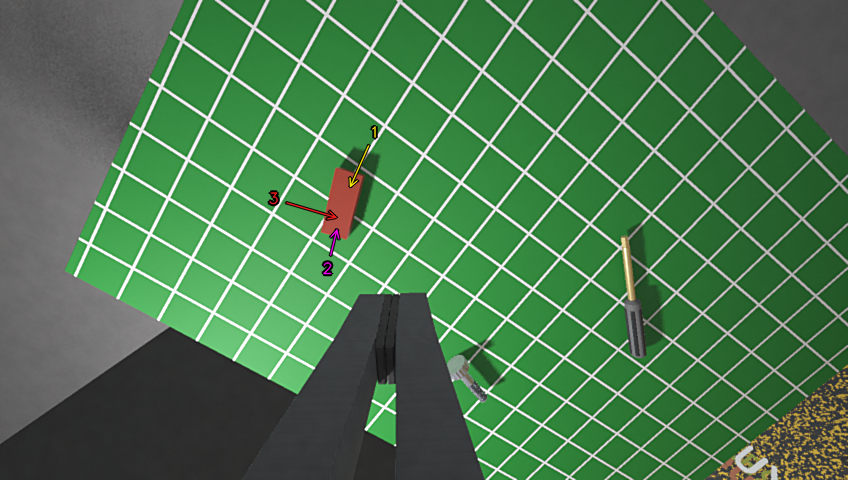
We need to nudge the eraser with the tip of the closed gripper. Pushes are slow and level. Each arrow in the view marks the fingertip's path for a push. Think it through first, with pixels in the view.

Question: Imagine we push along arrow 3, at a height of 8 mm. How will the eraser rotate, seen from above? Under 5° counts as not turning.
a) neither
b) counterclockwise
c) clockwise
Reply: Center of mass: (342, 203)
Path: (286, 202) to (336, 217)
Looking along the push, its line passes 13 mm right of the center of mass.
Pushing on the right turns it counterclockwise.
Answer: b
